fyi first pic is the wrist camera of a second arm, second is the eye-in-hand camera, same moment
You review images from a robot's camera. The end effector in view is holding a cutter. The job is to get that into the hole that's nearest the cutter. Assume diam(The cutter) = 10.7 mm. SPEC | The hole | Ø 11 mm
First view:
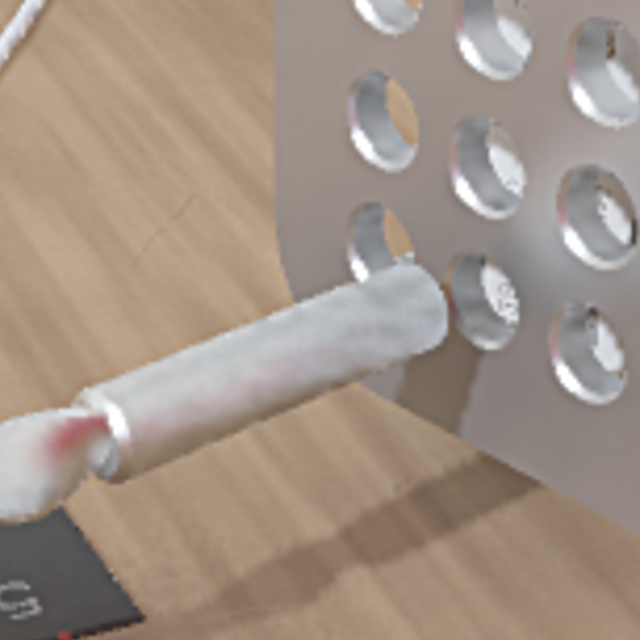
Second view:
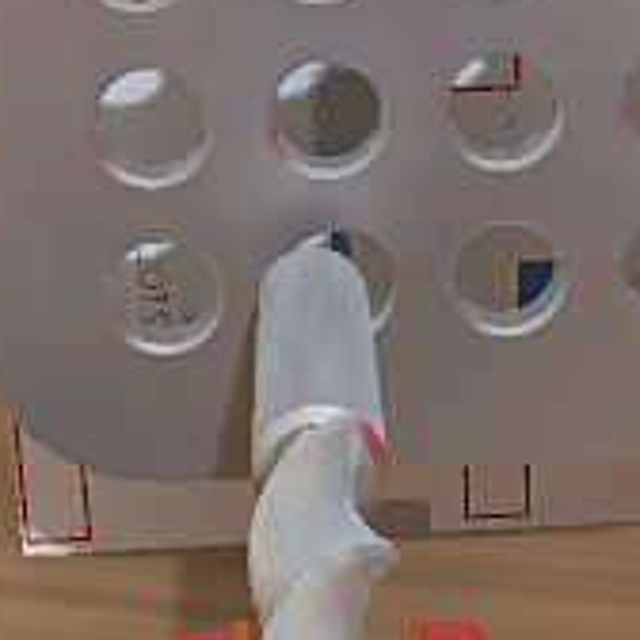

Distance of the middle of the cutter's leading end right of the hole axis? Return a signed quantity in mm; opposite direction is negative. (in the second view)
-2.3
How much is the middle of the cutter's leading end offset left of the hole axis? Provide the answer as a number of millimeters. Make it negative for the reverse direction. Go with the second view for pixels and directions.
2.3
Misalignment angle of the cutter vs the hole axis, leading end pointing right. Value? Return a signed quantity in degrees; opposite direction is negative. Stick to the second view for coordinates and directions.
0.0
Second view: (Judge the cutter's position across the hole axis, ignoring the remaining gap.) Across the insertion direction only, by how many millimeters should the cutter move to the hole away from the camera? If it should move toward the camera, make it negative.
+1.4 mm
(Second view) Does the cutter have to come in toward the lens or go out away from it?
out
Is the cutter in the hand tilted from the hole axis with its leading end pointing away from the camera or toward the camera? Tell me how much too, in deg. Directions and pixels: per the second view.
1.0° away
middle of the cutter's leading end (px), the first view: x=422, y=303
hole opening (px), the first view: x=480, y=300
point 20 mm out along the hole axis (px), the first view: x=360, y=354
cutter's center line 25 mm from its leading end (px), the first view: x=265, y=368
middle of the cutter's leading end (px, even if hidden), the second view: x=313, y=297
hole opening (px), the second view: x=336, y=287
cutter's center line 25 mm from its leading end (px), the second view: x=316, y=376
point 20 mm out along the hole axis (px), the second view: x=340, y=348
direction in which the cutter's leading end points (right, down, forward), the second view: [-0.06, -0.33, 0.94]
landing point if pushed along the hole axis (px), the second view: x=312, y=275
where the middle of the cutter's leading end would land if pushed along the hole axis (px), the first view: x=466, y=283
